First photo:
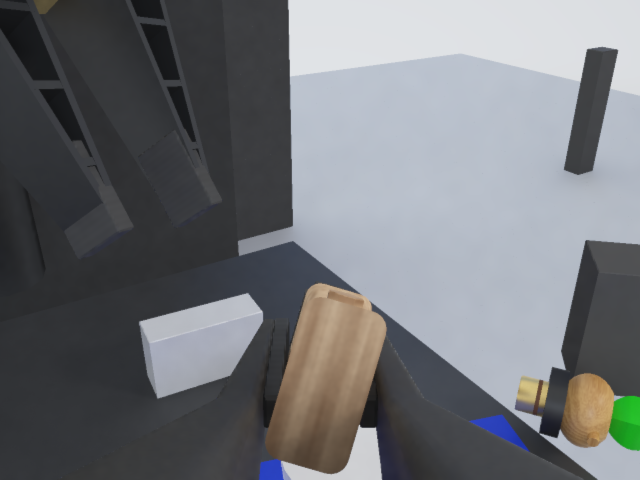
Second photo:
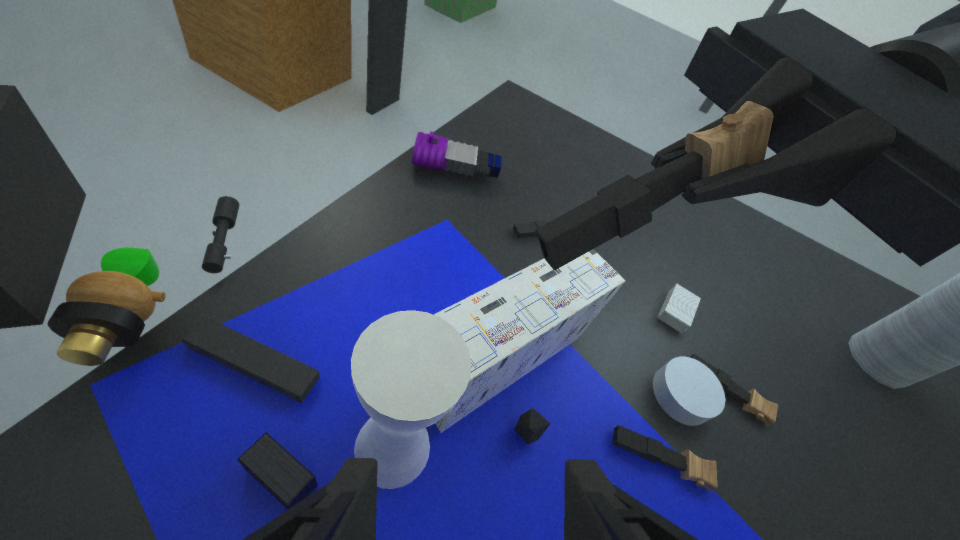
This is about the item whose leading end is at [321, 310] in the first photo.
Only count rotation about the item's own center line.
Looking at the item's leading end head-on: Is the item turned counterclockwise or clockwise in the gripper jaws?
counterclockwise

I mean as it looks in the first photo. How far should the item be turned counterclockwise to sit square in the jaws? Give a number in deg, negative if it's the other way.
16

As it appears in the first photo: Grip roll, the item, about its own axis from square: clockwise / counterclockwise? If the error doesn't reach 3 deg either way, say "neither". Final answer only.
clockwise

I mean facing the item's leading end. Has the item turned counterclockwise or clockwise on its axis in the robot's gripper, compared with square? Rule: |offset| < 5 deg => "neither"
counterclockwise
